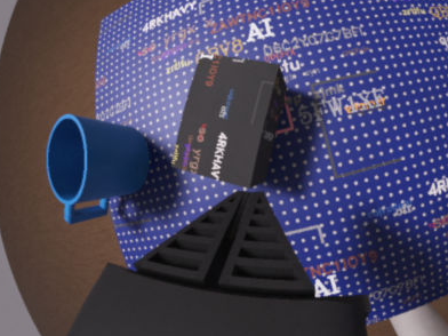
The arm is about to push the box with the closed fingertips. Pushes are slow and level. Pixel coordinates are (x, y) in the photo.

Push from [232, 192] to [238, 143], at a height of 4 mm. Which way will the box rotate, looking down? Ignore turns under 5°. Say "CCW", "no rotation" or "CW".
no rotation
